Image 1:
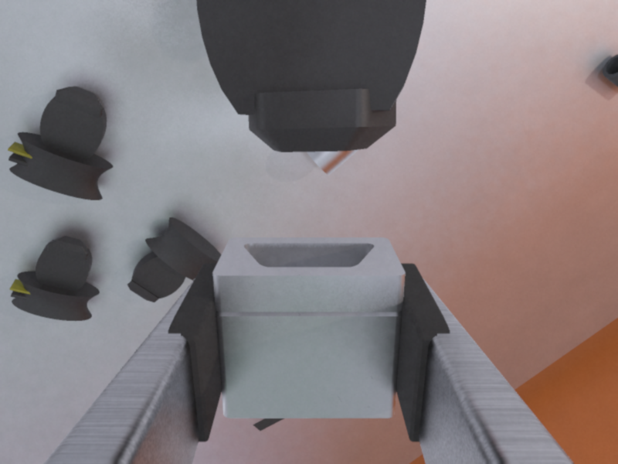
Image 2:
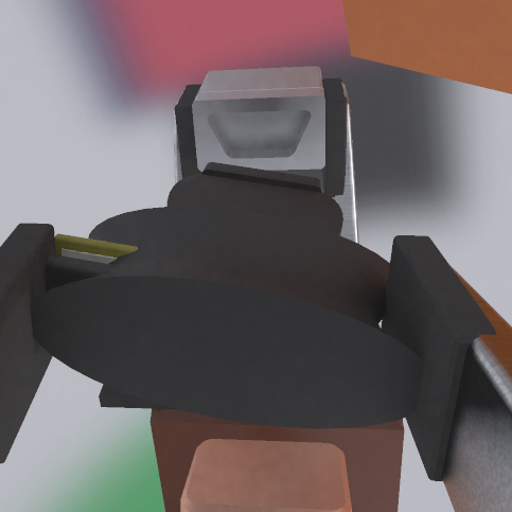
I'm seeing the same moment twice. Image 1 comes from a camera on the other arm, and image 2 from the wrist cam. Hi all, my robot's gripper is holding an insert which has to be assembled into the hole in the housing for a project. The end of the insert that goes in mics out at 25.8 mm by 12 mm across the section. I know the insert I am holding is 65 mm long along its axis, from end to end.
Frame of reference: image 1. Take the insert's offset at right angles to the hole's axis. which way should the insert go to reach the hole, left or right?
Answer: left
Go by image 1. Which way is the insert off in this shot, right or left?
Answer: It's off to the right.
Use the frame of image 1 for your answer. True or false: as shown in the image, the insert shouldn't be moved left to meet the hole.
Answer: False
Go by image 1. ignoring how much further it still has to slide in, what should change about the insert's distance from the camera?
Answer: make it farther
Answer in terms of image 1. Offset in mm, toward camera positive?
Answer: 5.7 mm
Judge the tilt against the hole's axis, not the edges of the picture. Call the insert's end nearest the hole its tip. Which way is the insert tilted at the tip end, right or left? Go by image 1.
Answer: Right
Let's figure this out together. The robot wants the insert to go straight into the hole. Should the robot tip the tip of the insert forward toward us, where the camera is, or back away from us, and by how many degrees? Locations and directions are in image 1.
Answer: Back away from us, 5.4 degrees.
